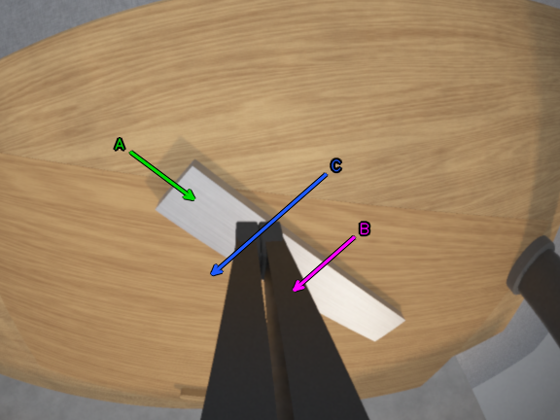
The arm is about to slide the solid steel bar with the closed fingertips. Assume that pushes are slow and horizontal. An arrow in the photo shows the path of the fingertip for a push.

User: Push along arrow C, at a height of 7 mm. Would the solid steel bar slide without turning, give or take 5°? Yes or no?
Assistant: No
